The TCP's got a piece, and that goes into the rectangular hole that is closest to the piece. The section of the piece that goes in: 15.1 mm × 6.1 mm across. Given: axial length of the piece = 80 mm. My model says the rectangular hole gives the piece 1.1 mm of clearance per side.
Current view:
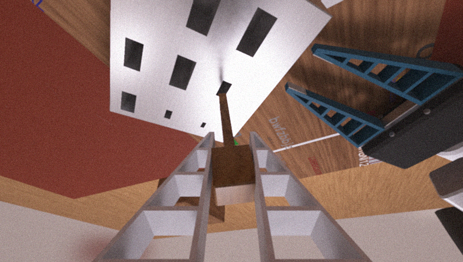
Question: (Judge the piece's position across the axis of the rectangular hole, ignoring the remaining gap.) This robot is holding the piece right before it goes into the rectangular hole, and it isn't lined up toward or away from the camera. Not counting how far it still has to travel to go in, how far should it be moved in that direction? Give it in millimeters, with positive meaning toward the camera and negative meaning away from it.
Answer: +2.5 mm
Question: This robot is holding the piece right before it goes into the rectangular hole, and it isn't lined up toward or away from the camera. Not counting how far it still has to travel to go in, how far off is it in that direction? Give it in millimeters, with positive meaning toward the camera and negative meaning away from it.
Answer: -2.5 mm
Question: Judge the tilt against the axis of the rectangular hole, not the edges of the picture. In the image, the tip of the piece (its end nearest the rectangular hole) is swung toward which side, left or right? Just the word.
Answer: left
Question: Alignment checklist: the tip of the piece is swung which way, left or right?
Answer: left
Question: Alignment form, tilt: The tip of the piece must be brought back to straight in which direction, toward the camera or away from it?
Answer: The tip must be brought back 7° toward the camera.
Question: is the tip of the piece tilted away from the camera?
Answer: yes
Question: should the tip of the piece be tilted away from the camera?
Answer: no
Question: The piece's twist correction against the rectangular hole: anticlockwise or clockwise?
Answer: The twist correction is clockwise.
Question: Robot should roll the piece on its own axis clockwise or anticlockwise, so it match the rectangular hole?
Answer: clockwise
